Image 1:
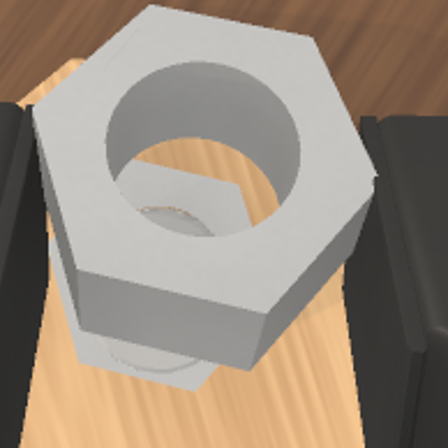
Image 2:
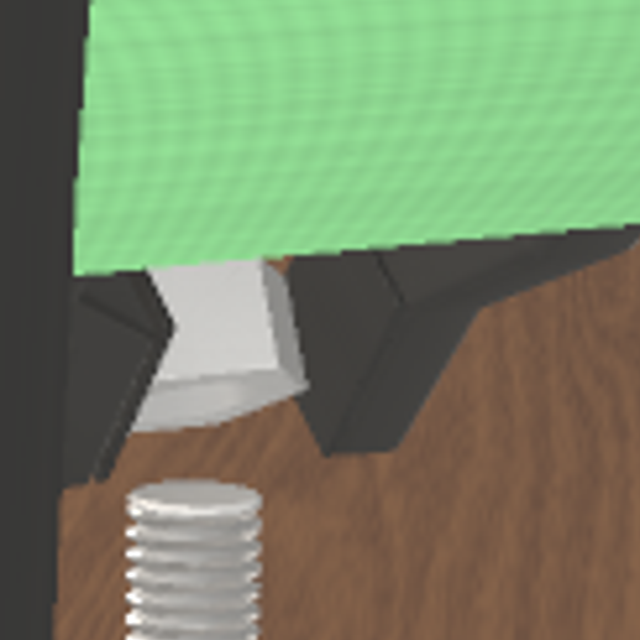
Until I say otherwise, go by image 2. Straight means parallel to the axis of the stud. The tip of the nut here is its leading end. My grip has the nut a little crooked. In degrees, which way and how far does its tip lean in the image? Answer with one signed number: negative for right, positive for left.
-11°

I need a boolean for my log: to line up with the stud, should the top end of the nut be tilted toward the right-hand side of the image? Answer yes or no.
yes

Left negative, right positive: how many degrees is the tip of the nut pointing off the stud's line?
11°

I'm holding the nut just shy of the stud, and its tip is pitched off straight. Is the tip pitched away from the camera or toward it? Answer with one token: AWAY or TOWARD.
TOWARD

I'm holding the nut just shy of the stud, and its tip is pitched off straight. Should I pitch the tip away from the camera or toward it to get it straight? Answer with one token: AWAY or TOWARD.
AWAY

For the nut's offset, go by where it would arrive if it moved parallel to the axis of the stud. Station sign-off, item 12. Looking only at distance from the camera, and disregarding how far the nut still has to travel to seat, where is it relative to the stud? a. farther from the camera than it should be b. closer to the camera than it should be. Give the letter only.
a

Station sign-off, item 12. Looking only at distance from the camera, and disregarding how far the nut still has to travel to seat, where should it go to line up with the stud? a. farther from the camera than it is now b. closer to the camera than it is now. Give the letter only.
b

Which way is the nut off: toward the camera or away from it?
Away from the camera, 8 mm.

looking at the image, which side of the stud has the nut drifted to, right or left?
left

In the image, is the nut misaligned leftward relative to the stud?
Yes
